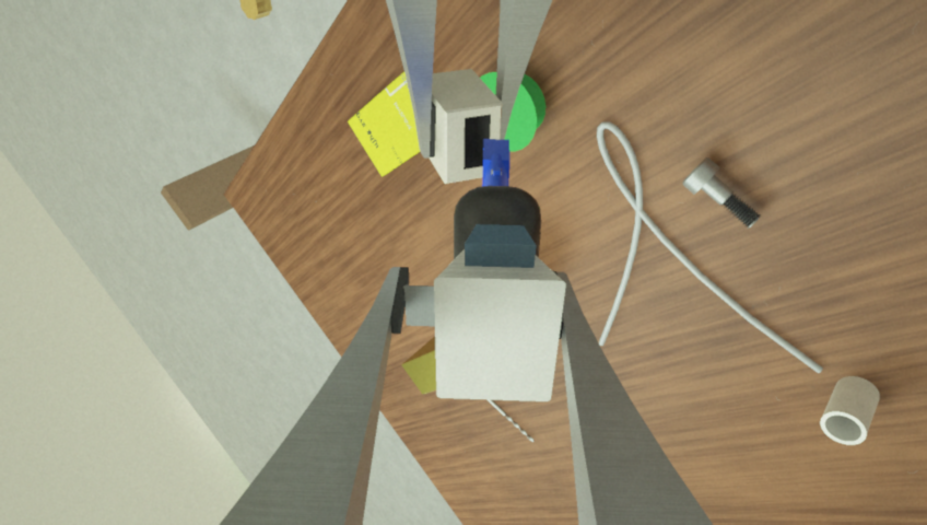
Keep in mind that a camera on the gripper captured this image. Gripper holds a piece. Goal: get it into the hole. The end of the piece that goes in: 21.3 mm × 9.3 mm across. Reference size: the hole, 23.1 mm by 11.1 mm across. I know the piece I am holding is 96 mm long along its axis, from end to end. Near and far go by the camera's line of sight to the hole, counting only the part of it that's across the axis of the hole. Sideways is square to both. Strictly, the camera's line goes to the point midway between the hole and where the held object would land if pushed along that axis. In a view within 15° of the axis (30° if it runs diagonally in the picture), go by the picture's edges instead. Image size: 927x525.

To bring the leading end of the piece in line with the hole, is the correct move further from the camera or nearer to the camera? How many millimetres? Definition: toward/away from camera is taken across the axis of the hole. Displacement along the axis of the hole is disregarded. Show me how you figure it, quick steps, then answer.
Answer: Tip at [495, 163], hole at [477, 142]
Gap along the axis ≈ 22.5 mm
Pushed straight in, it lands at [475, 136]
Its miss has a component of 5.7 px nearer to the camera
Scale that way ≈ 2.08 px/mm
Offset = 5.7 / 2.08 = 2.7 mm
Final answer: 2.7 mm further
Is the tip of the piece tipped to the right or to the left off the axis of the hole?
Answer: Right
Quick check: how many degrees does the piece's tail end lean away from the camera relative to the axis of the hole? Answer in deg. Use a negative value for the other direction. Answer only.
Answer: -13
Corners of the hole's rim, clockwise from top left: [464, 117], [490, 114], [488, 165], [463, 169]
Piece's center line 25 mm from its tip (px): [495, 198]
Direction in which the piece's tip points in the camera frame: [0.04, -0.60, 0.80]
